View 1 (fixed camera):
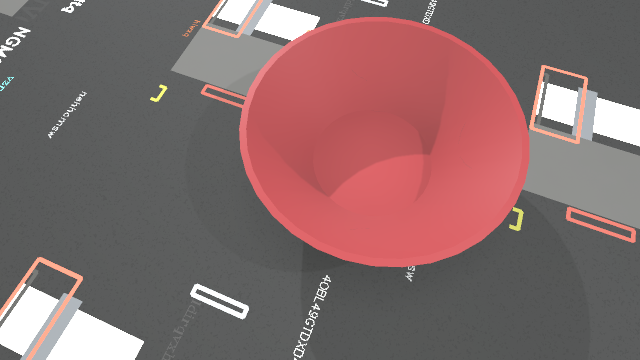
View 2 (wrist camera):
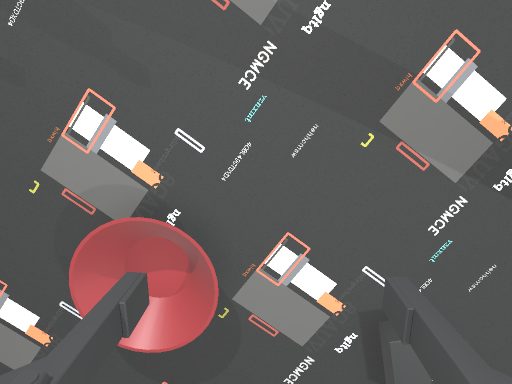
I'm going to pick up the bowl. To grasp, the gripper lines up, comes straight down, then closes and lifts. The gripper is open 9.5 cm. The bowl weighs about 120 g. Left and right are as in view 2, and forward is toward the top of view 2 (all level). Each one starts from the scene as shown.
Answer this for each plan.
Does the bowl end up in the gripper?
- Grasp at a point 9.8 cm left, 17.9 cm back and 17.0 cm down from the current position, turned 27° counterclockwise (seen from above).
No
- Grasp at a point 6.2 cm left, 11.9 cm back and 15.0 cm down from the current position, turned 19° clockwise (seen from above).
No
